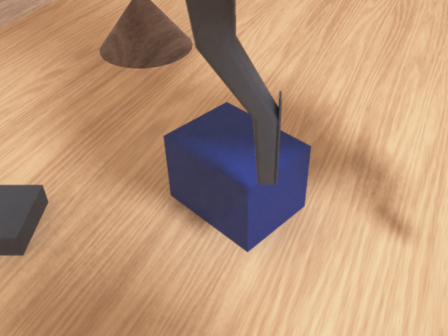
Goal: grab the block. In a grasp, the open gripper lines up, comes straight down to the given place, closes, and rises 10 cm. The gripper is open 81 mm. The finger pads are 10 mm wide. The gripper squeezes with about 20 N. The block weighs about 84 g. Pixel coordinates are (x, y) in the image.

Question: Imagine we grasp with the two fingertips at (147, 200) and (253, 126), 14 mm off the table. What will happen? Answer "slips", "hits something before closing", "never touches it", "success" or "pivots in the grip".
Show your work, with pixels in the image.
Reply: Way in: clear.
The fingers overlap it by 25 mm from their tips.
Width at the pads: 43 mm
Once gripped, the pads press on it head-on.
Weight: about 84 g
Center of mass: (236, 172), 25 mm horizontally from the middle of where it's gripped
The pads can hold that.
Answer: success
